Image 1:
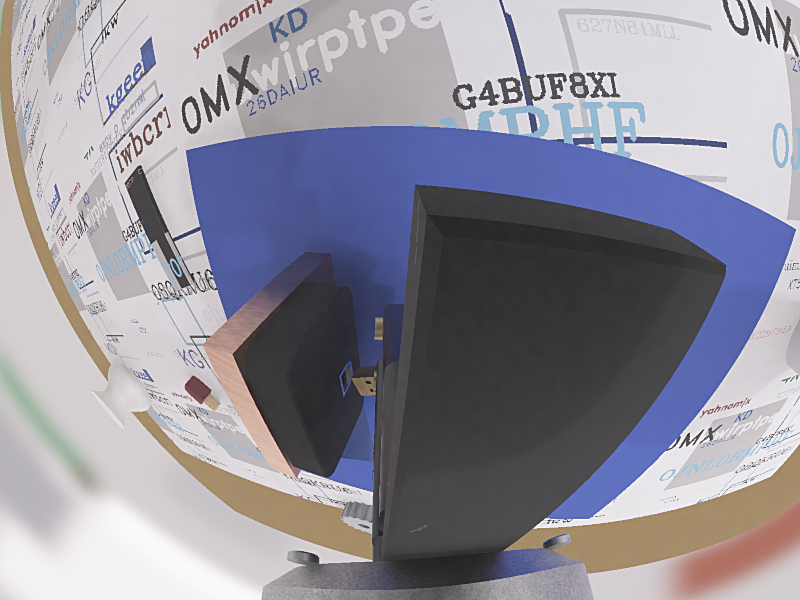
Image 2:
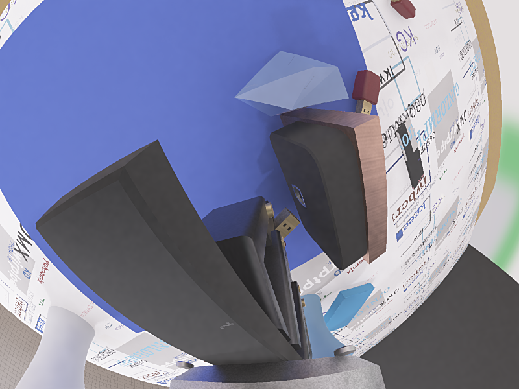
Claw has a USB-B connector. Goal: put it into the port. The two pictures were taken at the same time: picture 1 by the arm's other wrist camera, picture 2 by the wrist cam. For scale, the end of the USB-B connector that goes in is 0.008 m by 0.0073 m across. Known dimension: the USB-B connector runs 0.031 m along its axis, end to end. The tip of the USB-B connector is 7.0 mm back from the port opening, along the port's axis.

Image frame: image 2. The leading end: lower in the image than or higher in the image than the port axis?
Lower

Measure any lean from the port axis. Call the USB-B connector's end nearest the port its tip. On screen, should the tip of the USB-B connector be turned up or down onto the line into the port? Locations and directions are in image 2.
down

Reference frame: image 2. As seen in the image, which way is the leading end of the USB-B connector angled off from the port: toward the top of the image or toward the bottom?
top

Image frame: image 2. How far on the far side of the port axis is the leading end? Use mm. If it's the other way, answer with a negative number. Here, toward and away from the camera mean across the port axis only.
-0.5

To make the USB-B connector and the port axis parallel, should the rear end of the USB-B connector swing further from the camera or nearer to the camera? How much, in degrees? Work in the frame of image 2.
12.5° nearer

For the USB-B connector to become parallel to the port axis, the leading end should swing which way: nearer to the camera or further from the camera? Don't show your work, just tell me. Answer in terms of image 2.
Further

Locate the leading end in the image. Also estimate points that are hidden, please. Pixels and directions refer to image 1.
[359, 379]

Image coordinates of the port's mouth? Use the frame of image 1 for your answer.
[346, 377]

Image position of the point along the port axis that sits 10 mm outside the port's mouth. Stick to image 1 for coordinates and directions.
[372, 382]

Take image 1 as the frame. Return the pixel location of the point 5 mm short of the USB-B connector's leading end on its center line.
[372, 378]

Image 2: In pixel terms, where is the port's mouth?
[298, 194]

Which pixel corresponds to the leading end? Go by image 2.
[292, 213]

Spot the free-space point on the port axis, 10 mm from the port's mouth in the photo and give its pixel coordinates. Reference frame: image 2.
[280, 205]

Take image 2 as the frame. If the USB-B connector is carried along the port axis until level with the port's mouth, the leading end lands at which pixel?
[305, 206]

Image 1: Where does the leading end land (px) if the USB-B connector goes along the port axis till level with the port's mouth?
[340, 375]
